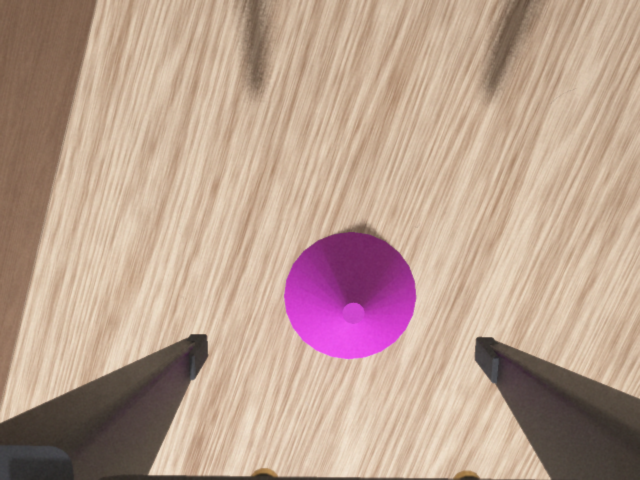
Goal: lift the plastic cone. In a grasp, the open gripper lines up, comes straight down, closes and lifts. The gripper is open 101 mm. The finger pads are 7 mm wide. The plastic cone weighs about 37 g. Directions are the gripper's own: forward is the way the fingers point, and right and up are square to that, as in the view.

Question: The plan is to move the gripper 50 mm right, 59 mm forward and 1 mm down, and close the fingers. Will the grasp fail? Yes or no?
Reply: Yes

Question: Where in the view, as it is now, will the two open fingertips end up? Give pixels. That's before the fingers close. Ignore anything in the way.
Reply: [336, 301] and [534, 303]

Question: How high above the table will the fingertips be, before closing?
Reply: 14 mm

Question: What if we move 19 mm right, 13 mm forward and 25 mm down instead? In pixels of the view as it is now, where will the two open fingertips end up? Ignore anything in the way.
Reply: [263, 389] and [504, 391]

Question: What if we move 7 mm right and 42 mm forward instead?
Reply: [244, 309] and [458, 312]
